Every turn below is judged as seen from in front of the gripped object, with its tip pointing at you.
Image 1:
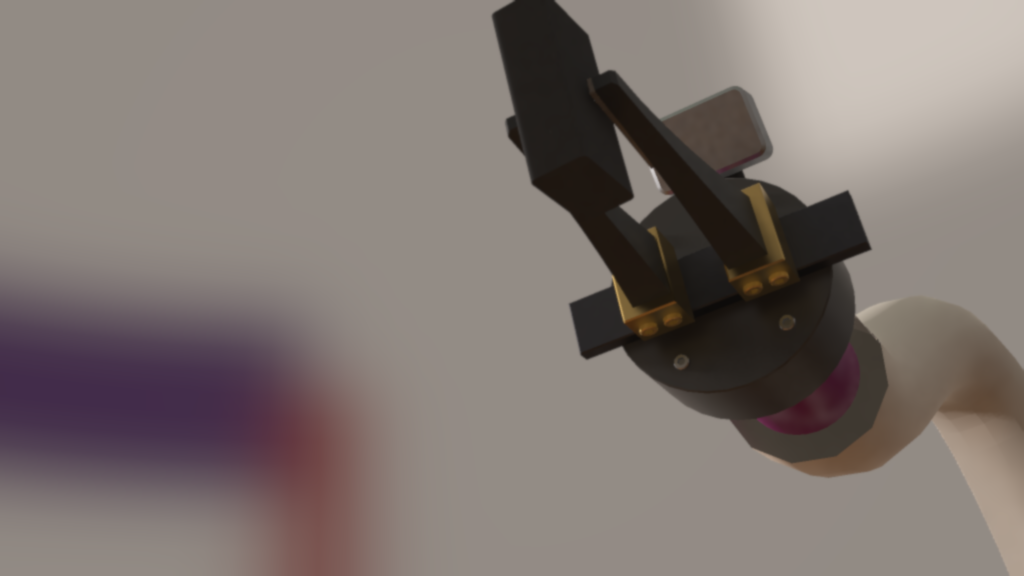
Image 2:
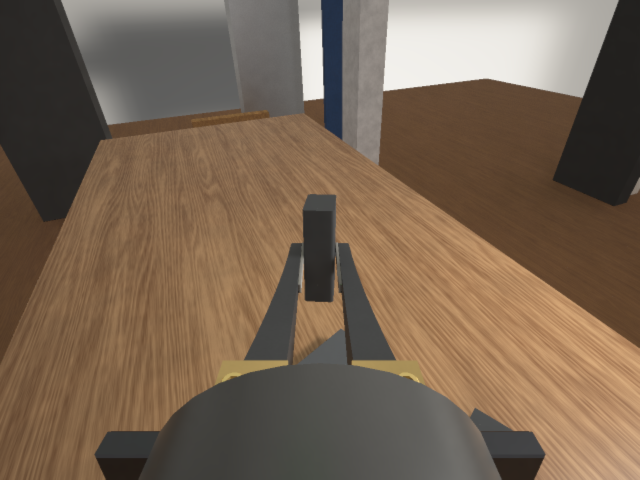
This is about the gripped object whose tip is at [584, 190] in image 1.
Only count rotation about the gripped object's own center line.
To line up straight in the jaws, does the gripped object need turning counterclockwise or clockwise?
clockwise
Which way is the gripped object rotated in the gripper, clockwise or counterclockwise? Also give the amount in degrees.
counterclockwise, 4°
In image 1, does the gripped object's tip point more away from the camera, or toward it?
toward
